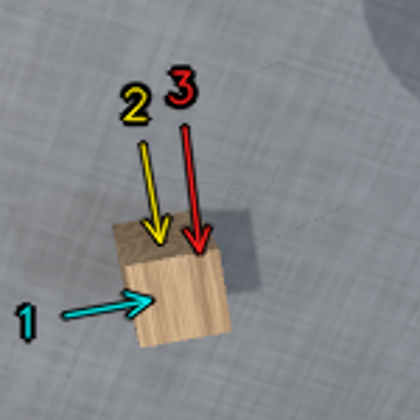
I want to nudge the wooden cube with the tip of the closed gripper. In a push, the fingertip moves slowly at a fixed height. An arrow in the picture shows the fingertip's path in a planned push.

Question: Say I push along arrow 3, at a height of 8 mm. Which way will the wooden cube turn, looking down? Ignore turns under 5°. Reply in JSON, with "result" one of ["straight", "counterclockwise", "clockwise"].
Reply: {"result": "clockwise"}
